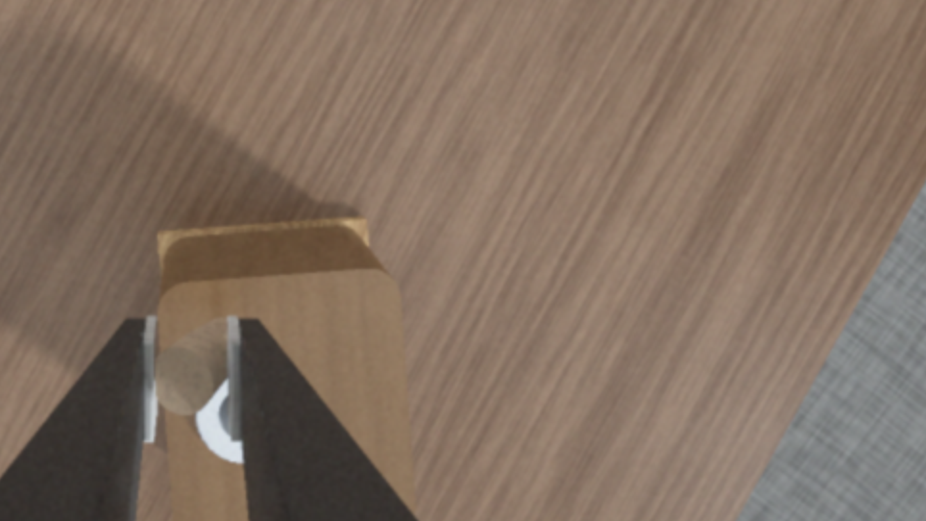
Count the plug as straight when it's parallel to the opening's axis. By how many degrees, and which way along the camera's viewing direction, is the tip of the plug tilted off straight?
5° away from the camera
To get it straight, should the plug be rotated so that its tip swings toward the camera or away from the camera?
Toward the camera
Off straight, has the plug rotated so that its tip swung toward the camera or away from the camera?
Away from the camera
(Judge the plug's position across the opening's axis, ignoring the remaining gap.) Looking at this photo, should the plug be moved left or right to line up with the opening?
It should be moved right.
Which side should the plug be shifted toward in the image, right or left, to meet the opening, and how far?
Right, 2.5 mm
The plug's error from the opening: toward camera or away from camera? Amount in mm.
Toward camera, 21.2 mm.
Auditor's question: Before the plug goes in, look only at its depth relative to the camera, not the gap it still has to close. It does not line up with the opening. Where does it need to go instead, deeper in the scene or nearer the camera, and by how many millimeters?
Deeper in the scene, 21.2 mm
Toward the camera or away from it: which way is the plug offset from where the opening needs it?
Toward
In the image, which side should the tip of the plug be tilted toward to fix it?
Left
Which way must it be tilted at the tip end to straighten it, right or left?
left
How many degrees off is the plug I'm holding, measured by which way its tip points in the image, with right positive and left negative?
20°
